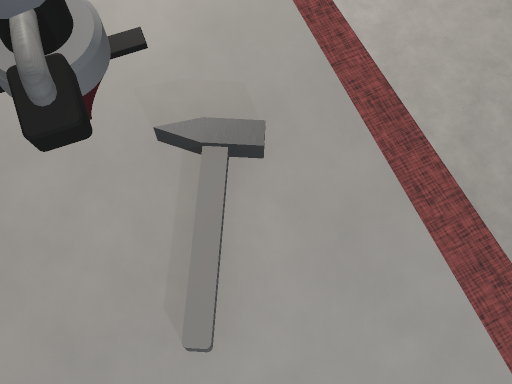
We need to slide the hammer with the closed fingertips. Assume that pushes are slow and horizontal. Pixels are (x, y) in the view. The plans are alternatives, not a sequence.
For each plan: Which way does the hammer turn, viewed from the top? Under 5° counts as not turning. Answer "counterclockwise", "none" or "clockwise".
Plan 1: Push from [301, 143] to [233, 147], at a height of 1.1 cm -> none
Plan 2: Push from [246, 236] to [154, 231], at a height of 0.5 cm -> clockwise
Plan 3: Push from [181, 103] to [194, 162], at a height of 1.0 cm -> counterclockwise
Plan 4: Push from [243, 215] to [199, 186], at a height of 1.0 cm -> clockwise
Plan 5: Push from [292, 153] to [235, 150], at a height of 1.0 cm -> none
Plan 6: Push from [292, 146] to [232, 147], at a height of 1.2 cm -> none
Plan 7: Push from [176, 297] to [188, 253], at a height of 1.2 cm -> none
